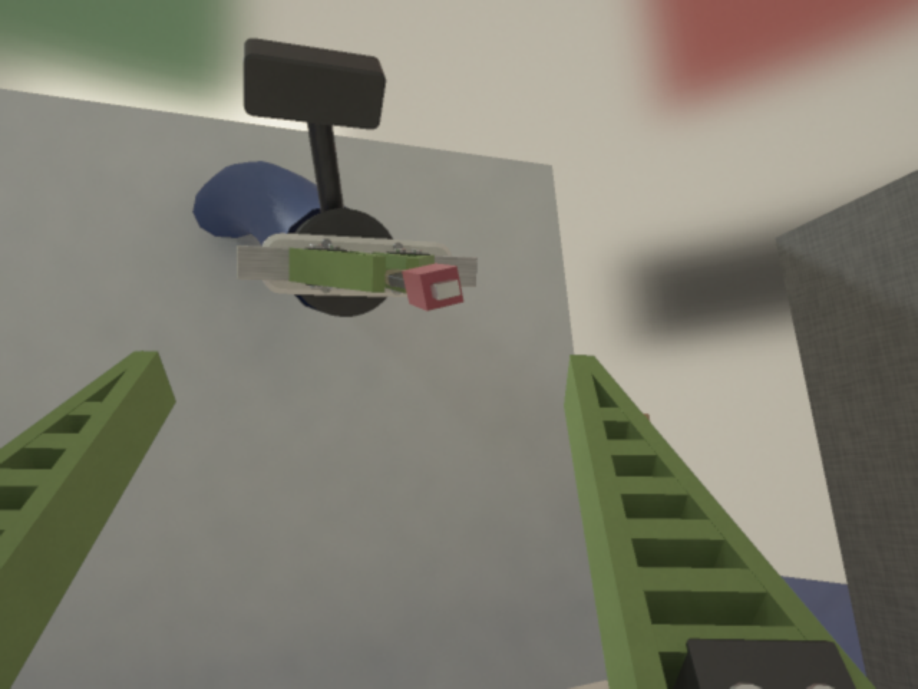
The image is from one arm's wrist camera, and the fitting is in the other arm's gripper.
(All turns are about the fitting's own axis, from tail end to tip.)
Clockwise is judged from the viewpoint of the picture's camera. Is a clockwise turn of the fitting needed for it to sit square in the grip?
yes
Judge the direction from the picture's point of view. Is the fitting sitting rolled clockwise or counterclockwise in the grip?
counterclockwise
